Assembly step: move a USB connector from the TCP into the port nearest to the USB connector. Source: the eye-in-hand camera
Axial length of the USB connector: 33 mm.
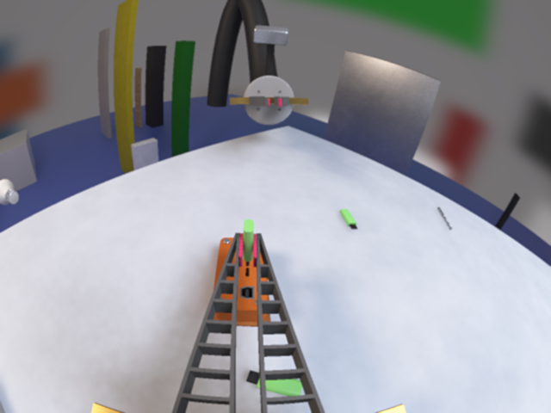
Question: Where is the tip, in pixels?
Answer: (247, 262)

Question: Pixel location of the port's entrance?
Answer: (247, 272)

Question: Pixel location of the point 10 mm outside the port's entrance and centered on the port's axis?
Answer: (247, 263)

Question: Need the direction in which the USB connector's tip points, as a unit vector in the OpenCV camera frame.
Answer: [-0.10, 0.81, 0.58]

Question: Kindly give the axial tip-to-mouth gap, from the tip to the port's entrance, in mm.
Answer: 11.3

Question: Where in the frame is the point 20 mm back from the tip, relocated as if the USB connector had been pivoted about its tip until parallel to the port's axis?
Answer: (248, 241)

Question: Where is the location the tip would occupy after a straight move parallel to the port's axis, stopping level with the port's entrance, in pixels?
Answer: (247, 272)
